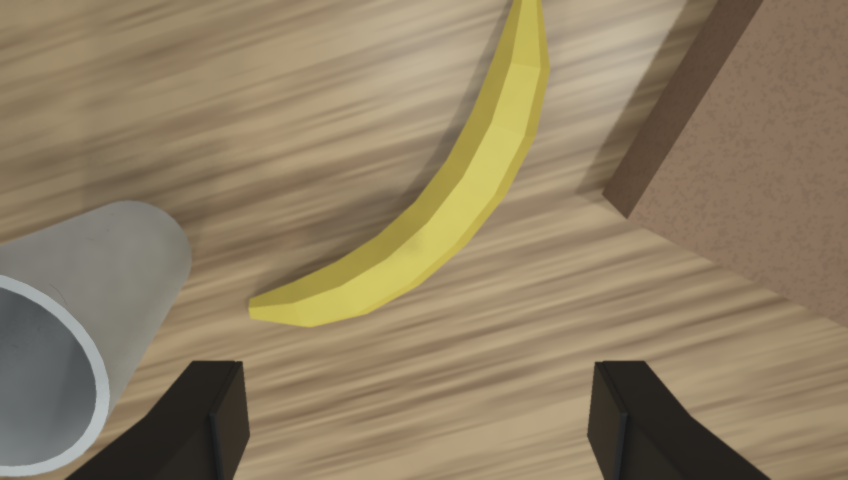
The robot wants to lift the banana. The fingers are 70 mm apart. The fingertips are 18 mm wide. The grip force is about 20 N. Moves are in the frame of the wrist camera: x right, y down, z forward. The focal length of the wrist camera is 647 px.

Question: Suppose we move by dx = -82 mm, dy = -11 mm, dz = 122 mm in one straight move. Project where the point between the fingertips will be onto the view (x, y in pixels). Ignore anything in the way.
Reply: (211, 295)

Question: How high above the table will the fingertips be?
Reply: 15 mm

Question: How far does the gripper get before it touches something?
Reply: About 67 mm
